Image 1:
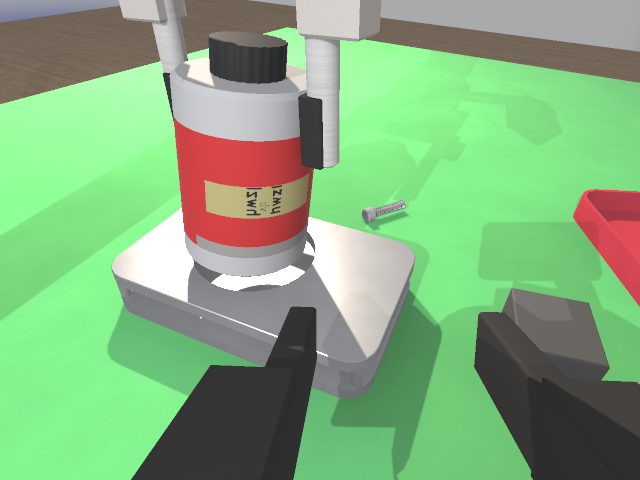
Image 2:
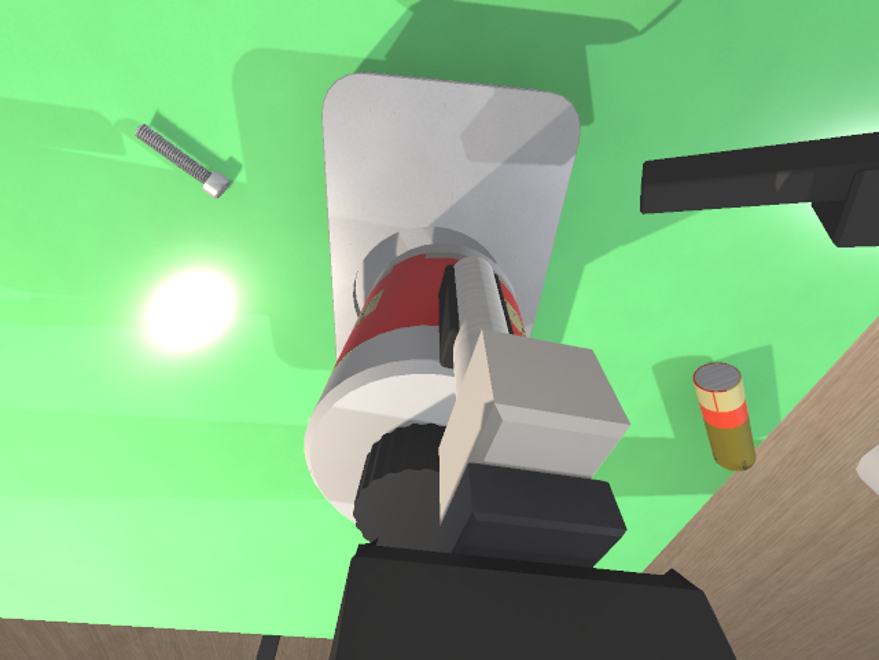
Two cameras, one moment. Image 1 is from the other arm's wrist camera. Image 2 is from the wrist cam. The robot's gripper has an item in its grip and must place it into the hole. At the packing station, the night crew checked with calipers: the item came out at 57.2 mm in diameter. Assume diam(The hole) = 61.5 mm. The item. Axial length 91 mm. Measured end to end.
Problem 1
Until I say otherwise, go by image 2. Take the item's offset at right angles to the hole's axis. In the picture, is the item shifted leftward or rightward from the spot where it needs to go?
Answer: It's shifted rightward.
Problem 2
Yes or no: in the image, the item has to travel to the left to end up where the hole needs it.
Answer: Yes
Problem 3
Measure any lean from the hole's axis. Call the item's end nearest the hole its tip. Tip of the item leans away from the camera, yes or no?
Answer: Yes
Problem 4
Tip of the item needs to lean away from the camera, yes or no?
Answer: No
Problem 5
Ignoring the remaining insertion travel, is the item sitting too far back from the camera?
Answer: Yes.
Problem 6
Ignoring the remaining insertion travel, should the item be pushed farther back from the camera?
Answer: No.
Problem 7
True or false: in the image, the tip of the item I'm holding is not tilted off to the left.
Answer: True
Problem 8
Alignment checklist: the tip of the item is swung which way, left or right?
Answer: right
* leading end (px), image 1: (247, 242)
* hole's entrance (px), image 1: (255, 249)
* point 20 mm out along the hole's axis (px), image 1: (252, 216)
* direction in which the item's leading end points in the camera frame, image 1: [-0.11, 0.82, 0.57]
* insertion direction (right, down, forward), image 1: [-0.03, 0.79, 0.61]
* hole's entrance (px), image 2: (429, 300)
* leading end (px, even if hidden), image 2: (442, 313)
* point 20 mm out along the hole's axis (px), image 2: (429, 326)
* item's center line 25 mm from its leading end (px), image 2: (440, 346)
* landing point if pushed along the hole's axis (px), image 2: (442, 303)
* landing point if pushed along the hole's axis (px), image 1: (248, 254)
